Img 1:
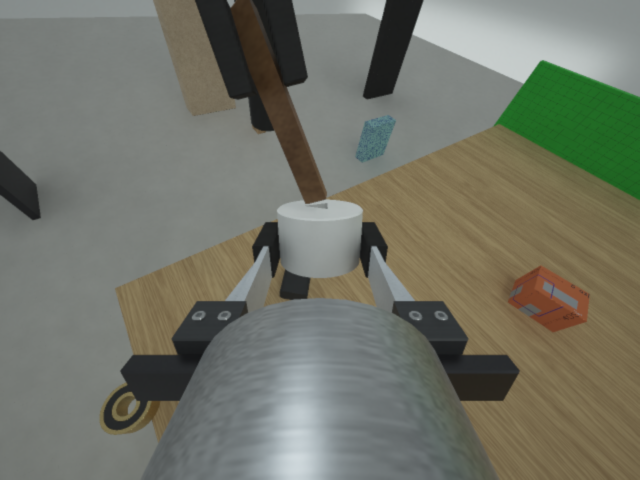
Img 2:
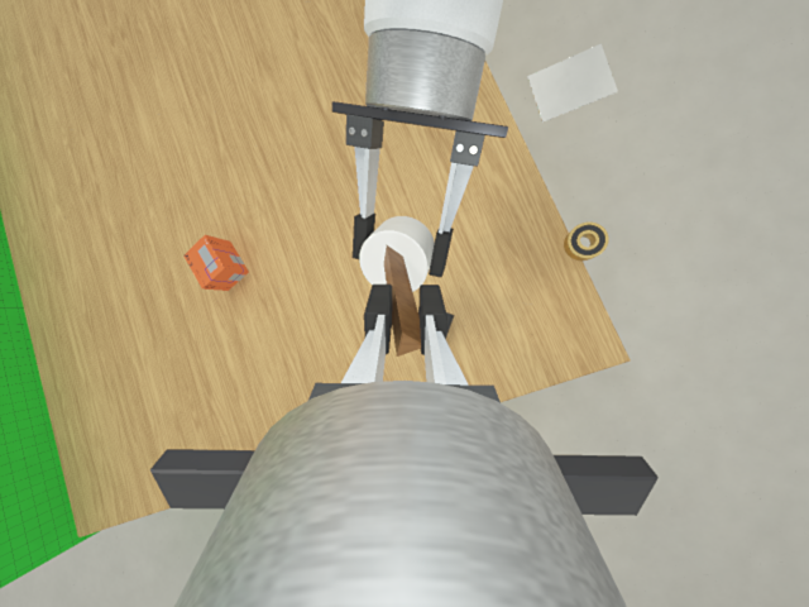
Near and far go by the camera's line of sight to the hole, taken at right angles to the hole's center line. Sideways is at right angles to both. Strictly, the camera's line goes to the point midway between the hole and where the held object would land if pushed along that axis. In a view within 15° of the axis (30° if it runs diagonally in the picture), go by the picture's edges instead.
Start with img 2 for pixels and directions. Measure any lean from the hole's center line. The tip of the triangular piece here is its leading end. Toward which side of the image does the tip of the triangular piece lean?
Left
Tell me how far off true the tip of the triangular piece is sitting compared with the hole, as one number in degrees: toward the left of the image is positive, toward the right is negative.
20°
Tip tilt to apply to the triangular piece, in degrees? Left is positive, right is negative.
-20°
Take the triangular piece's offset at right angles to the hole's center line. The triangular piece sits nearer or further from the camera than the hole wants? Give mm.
Nearer, 15 mm.
